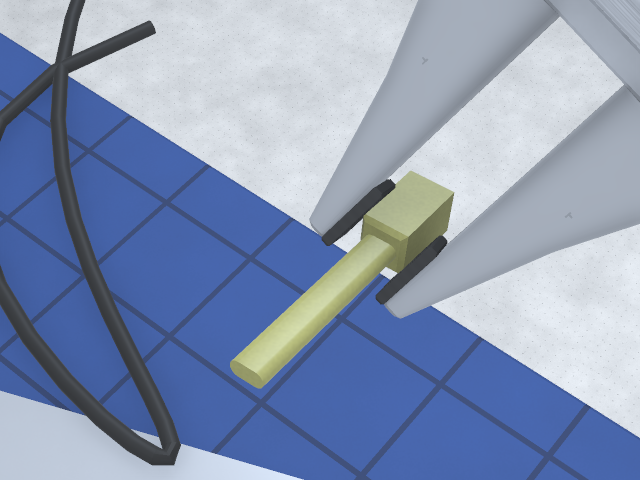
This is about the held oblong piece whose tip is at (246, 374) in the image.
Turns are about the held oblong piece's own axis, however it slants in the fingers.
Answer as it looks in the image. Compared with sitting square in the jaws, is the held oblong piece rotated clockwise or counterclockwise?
Counterclockwise

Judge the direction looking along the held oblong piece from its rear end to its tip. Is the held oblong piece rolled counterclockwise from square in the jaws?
No

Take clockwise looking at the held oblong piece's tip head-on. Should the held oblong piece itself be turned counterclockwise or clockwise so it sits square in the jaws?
Clockwise
